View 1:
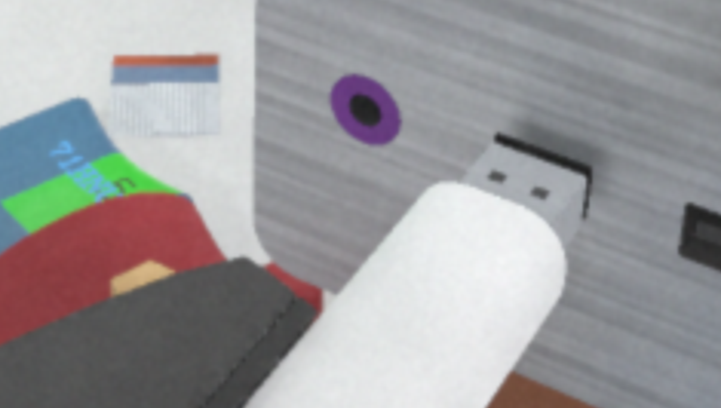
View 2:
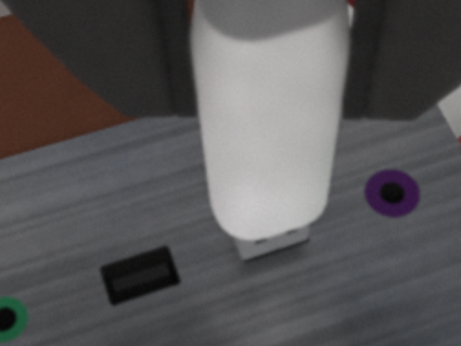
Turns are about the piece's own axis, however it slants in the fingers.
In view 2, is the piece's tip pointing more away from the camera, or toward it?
away
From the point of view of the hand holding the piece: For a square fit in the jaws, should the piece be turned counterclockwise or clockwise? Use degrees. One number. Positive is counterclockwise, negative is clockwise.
-21
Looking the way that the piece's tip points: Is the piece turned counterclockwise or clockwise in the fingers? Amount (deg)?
21° counterclockwise
